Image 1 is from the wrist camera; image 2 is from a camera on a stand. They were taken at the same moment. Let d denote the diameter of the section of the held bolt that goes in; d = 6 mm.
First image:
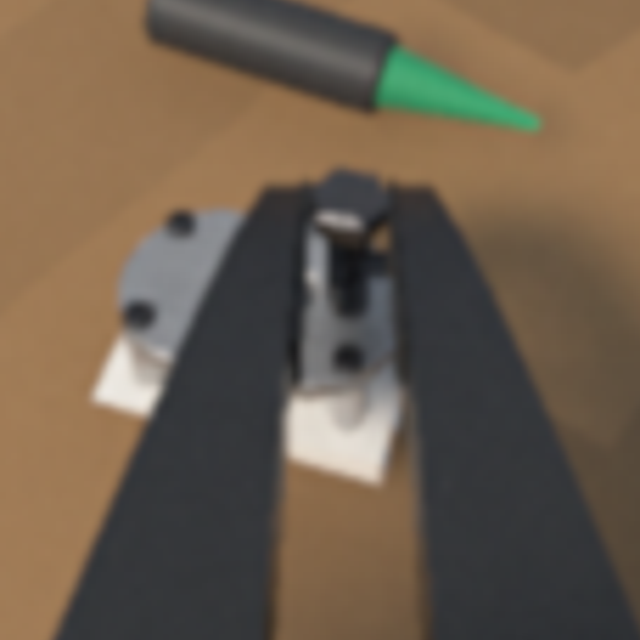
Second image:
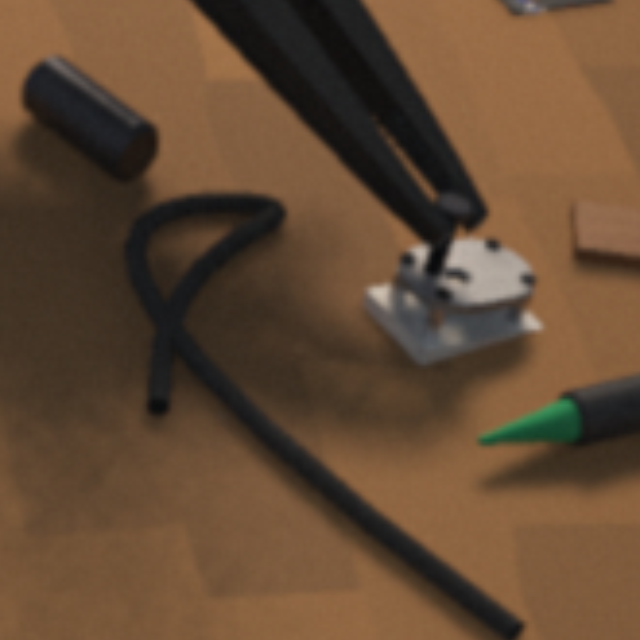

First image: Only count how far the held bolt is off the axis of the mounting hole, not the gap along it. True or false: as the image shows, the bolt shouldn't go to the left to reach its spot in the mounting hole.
False
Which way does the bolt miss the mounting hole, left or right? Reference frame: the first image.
right
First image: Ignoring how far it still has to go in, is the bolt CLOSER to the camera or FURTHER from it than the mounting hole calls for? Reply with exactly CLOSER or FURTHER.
CLOSER
